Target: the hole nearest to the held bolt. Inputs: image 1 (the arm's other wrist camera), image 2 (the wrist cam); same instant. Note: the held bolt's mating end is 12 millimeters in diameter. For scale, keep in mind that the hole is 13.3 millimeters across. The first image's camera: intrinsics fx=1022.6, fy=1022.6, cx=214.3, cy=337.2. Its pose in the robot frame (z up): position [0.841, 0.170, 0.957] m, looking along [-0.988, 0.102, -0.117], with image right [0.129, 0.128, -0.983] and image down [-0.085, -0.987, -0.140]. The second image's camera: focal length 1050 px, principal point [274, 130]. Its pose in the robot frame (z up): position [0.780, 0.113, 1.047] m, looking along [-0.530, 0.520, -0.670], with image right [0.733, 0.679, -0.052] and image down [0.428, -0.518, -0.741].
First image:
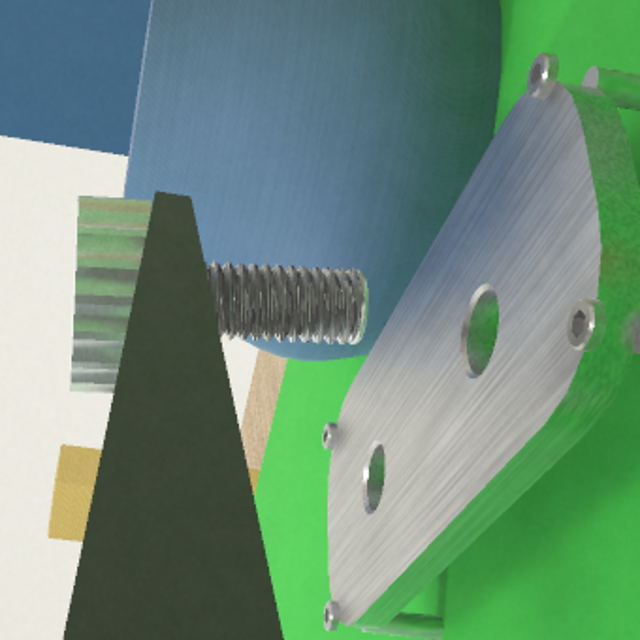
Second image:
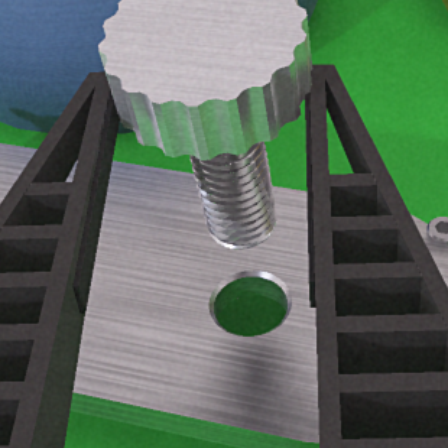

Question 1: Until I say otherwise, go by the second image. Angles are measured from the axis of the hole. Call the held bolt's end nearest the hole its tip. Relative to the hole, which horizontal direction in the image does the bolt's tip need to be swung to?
Left

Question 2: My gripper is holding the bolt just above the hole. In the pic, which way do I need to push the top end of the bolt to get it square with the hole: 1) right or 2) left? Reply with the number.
1

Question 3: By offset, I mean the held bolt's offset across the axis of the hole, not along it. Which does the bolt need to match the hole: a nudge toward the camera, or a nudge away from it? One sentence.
It needs a nudge toward the camera.

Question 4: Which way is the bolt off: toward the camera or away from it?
Away from the camera, 1.6 mm.

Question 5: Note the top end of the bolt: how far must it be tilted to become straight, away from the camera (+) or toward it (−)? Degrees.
5°

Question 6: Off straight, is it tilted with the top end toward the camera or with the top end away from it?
Top toward
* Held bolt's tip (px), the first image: [357, 307]
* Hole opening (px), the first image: [478, 331]
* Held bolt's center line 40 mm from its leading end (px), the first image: [95, 294]
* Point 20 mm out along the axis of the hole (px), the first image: [353, 312]
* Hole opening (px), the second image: [250, 302]
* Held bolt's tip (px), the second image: [242, 222]
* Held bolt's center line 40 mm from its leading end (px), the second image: [206, 47]
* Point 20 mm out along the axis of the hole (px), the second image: [242, 226]
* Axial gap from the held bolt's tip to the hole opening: 19.1 mm
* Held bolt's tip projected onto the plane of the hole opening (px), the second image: [250, 295]
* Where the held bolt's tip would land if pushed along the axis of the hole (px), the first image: [476, 324]
